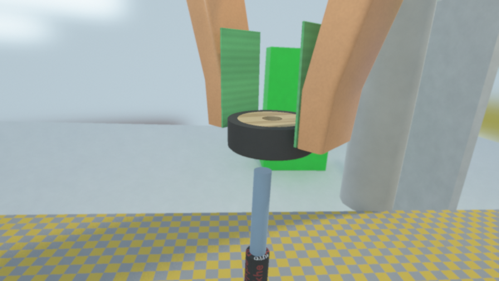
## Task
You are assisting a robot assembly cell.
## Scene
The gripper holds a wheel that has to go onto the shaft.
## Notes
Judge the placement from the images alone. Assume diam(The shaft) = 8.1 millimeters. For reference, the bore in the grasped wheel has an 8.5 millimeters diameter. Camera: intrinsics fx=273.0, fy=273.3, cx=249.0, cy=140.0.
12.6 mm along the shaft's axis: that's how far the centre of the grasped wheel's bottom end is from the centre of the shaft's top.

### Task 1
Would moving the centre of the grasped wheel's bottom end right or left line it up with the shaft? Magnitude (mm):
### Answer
Left, 2.8 mm

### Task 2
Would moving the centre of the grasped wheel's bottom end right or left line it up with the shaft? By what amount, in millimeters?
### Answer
Left, 2.8 mm

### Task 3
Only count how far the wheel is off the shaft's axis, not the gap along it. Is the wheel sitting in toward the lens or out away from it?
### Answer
in

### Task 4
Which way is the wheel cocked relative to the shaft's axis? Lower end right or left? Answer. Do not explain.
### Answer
Right

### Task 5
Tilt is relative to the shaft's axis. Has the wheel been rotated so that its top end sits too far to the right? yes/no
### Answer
no

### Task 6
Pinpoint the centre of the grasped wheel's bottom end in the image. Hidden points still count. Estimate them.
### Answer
(270, 145)

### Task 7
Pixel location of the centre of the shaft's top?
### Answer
(262, 170)

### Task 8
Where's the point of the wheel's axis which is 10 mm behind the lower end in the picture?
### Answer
(271, 122)

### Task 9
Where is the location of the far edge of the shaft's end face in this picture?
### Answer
(263, 167)

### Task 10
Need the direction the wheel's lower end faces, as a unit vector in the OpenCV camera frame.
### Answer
[-0.02, 0.95, 0.30]

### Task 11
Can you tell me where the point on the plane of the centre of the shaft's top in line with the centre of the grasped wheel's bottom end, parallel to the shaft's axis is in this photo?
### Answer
(269, 172)
